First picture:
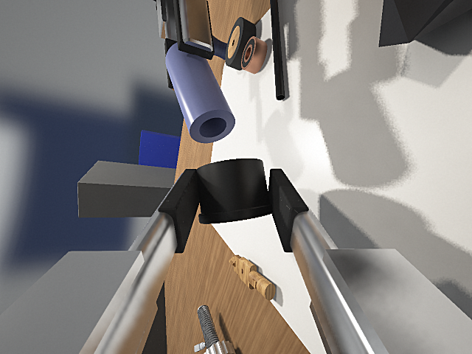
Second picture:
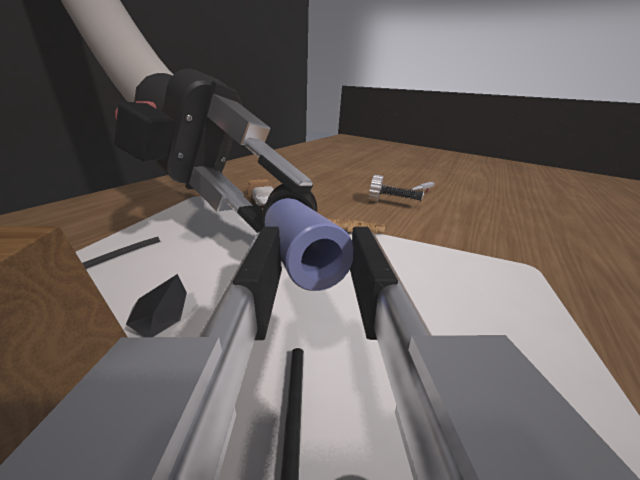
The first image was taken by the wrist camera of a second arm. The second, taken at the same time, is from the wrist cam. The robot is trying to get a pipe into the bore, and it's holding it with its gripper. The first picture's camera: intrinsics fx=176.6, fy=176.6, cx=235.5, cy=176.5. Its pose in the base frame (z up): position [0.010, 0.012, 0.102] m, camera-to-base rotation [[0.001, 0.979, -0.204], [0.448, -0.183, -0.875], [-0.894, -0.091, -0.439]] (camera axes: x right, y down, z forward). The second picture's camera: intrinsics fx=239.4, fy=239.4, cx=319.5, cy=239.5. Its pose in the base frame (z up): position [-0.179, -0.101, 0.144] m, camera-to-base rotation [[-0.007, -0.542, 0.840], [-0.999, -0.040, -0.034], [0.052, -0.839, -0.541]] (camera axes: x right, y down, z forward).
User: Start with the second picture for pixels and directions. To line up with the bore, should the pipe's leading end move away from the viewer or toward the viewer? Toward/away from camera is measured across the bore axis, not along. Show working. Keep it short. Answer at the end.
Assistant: The second picture: tip at (288, 221), bore at (288, 218)
The first picture: tip at (213, 128), bore at (229, 167)
Let g be the gap along the axis, d the offset away from the second picture's camera, and s the offset to the right in the second picture
s ≈ 0.2 mm
In the second picture it looks 2.1 mm out along the axis: 0.34 g + 0.94 d = 2.1
In the first picture it looks 25.5 mm out along the axis: 0.98 g - 0.03 d - 0.19 s = 25.5
Solving: g = 25.8 mm, d = -7.1 mm
=> away
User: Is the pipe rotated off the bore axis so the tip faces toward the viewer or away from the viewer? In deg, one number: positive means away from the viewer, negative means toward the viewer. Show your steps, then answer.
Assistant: Tip at (288, 221)
50 mm back along its center line: (311, 247)
If it were straight, that would be at (276, 258)
The difference has a component of 18.1 px toward the viewer
At about 1.95 px/mm, that's 18.1 / 1.95 = 9.3 mm
Its back end leans asin(9.3 / 50) = 11° that way, so its tip points away from the viewer
=> 11
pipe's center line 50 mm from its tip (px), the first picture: (191, 75)
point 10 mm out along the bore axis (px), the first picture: (227, 151)
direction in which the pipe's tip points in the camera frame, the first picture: [0.36, 0.86, -0.35]
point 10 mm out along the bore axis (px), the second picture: (287, 222)
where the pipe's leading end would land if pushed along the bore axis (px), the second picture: (291, 210)
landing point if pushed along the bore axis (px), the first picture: (218, 168)
